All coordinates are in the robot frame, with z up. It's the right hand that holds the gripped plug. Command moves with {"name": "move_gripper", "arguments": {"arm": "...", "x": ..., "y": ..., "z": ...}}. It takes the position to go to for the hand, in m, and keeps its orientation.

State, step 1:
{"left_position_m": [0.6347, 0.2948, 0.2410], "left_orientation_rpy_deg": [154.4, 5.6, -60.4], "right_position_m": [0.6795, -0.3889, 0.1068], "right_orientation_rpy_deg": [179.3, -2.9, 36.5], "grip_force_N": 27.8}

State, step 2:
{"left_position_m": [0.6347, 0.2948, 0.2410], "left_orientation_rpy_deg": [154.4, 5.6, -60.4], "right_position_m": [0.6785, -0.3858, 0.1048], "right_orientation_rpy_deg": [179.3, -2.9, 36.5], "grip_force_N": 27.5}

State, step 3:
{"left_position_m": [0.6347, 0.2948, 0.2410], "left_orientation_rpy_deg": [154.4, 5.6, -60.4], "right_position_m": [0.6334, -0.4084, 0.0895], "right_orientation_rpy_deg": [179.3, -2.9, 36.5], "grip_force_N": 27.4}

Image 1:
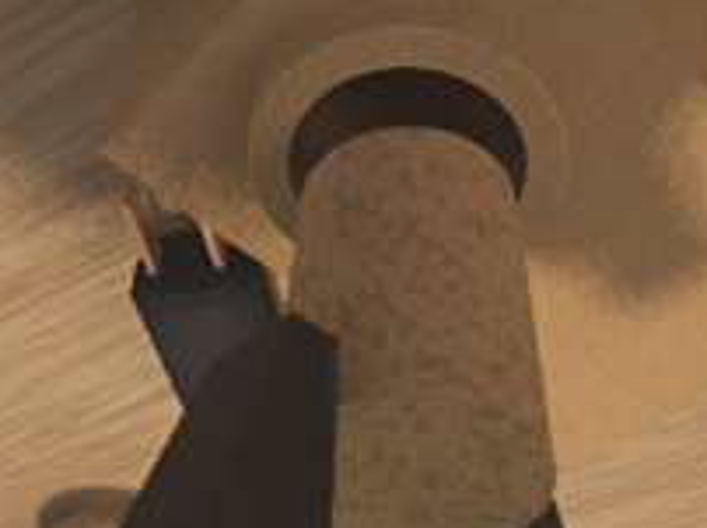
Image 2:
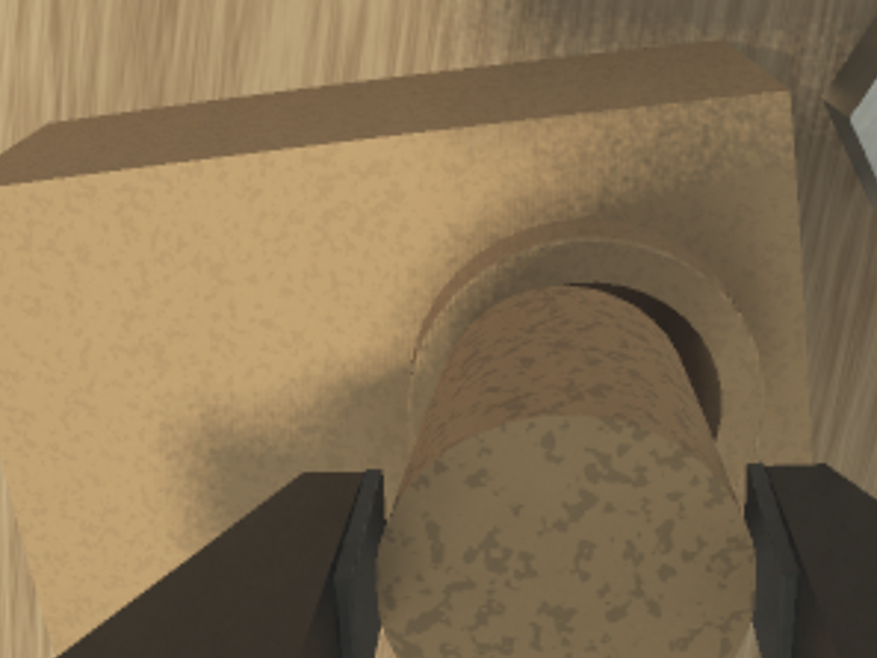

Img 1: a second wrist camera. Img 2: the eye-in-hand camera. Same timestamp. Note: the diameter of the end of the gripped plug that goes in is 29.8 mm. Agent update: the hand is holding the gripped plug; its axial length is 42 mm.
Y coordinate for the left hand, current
0.2948 m
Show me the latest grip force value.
27.4 N
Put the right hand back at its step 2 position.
{"name": "move_gripper", "arguments": {"arm": "right", "x": 0.6785, "y": -0.3858, "z": 0.1048}}
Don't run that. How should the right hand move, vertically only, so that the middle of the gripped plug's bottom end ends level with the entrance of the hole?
{"name": "move_gripper", "arguments": {"arm": "right", "x": 0.6334, "y": -0.4084, "z": 0.0859}}
